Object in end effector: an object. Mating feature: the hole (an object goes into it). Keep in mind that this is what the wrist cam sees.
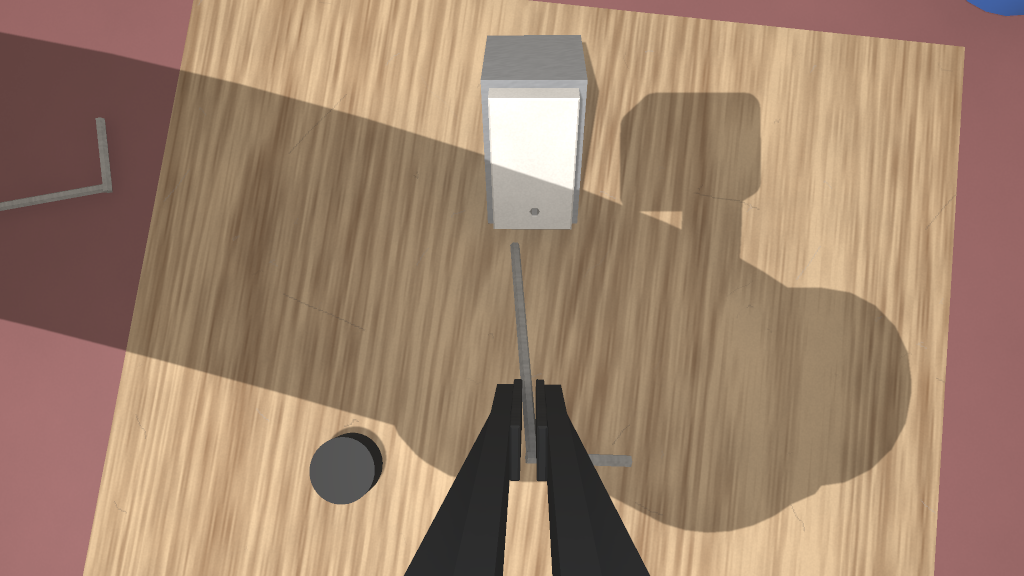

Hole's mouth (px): (534,212)
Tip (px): (514,244)
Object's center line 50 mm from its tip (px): (525,366)
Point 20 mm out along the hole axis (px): (534,248)
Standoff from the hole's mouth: 10.9 mm
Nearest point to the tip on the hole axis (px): (534,231)
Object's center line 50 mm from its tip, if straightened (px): (510,354)
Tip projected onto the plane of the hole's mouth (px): (515,225)
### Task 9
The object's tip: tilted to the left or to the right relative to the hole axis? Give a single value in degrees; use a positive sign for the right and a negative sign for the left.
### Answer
-5
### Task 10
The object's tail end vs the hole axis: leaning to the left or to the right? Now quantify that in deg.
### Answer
Right, 5 deg
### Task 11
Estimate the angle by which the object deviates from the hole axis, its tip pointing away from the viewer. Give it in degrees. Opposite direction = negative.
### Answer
-7
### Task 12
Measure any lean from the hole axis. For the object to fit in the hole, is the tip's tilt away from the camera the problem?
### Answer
No
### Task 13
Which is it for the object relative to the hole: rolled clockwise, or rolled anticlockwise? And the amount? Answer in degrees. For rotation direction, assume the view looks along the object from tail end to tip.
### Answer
Unclear from this view: probably between 31 deg clockwise and 0 deg. A closer look or another angle would help.
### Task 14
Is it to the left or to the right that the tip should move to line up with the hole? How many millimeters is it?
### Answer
Right, 6.8 mm
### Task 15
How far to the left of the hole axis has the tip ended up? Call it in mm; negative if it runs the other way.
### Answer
6.8
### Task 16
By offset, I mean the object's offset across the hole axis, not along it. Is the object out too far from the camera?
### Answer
Yes
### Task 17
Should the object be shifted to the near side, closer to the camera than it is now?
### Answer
Yes
